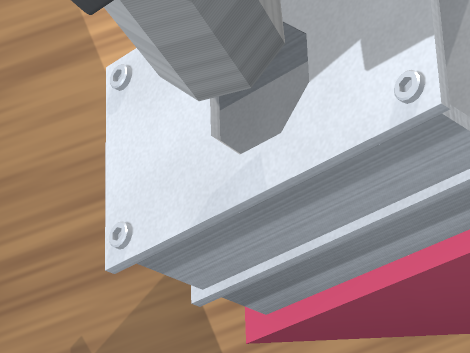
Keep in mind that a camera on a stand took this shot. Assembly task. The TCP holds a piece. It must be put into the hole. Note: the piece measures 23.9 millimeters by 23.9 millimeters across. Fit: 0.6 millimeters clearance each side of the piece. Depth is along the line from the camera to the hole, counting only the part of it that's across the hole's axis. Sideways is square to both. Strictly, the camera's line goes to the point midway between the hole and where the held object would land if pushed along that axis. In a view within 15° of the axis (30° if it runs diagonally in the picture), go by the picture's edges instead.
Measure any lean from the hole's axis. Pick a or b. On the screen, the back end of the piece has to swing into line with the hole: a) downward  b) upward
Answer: a
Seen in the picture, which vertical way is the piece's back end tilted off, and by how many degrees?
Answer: Up, 15°
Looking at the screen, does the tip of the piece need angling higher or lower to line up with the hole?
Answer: Higher
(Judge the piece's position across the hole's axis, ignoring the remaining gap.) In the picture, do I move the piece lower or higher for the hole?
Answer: Move it lower in the picture.
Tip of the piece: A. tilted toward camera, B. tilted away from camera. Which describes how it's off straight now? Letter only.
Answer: B
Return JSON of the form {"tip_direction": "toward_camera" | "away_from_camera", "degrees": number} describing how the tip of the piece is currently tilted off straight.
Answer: {"tip_direction": "away_from_camera", "degrees": 20}
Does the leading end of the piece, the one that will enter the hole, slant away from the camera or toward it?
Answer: away
